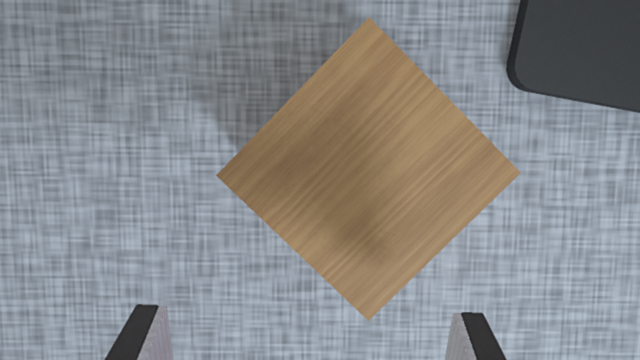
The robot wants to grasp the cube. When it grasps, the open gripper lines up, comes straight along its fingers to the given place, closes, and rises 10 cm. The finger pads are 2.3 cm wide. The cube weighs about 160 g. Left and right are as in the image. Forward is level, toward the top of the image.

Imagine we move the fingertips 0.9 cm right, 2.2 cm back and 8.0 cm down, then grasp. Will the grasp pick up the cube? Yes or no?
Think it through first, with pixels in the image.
Open fingertips: [254, 312] and [418, 316]
Their height above the table: 2.5 cm
Way in: clear.
Between the pads: nothing. They close 0.2 cm to the side of it.
Answer: No

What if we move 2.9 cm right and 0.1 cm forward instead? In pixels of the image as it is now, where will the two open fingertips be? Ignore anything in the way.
[300, 340] and [572, 346]

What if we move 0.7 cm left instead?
[138, 345] and [413, 351]

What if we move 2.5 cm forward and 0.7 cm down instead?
[177, 231] and [440, 238]

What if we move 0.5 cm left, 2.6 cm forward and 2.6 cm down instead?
[174, 211] and [406, 217]

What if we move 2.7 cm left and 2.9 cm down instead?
[103, 302] and [326, 307]
